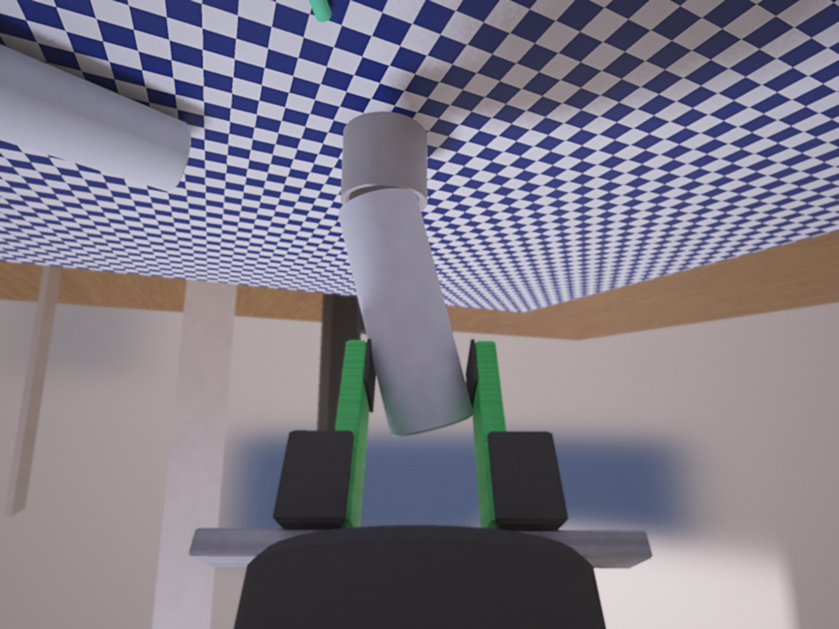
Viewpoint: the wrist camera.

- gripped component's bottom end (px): (378, 207)
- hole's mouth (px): (384, 203)
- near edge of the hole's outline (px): (384, 187)
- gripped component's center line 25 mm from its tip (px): (396, 279)
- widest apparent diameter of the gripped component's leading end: 80 px
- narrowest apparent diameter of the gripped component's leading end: 31 px
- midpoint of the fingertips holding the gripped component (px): (420, 356)
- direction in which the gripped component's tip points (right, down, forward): [-0.24, -0.96, 0.13]
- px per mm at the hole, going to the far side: 1.1
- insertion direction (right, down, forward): [0.00, -0.98, 0.18]
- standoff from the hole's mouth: 12.6 mm
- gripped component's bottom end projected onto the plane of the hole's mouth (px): (378, 172)

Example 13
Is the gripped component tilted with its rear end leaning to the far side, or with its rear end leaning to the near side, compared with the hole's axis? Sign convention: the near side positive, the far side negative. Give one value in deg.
-1.3

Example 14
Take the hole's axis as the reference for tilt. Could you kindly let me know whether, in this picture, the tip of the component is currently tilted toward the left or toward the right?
The tip is tilted toward the left.

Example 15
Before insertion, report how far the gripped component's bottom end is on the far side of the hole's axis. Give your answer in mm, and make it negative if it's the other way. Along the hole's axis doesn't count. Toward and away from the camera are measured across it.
-24.6

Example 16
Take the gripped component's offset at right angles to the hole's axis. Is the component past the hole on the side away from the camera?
No

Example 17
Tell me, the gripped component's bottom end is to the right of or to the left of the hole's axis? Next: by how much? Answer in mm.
2.1 mm left

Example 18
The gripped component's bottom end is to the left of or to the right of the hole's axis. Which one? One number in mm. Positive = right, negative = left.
-2.1
